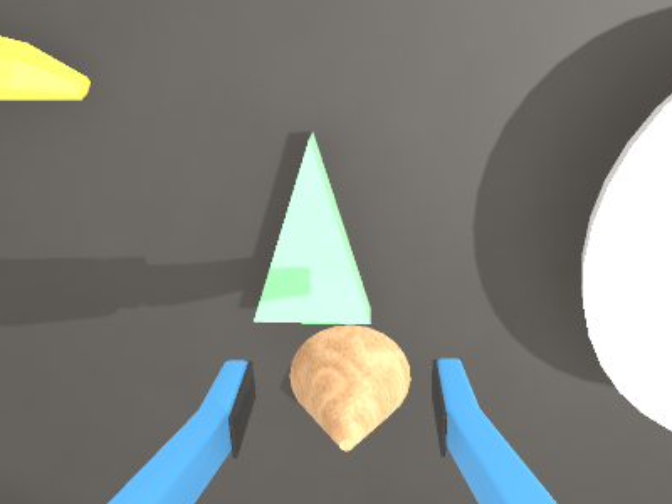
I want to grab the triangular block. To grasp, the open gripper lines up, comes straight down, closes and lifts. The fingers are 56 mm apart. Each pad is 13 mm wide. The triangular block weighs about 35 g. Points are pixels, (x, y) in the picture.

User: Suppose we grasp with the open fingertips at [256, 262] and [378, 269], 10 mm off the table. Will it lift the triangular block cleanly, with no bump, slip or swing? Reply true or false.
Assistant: true
